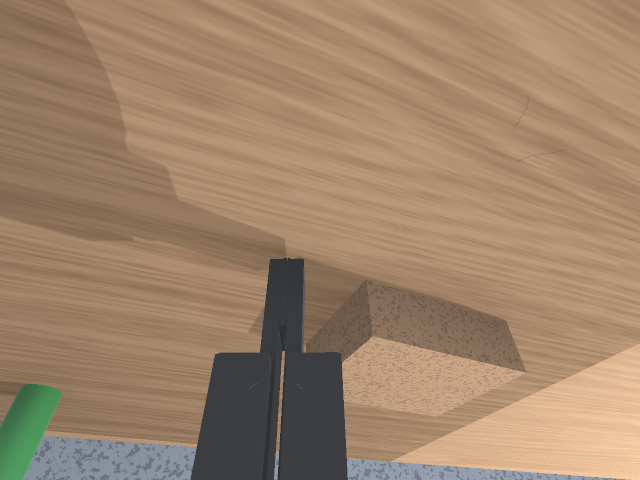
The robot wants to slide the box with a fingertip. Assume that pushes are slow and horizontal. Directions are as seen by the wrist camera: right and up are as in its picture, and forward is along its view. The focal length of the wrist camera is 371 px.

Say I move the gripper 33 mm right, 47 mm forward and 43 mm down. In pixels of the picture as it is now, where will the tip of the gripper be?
(362, 352)

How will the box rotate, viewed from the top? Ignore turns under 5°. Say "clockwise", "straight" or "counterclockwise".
counterclockwise

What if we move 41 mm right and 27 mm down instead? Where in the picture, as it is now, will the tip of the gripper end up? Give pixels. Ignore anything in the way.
(400, 344)
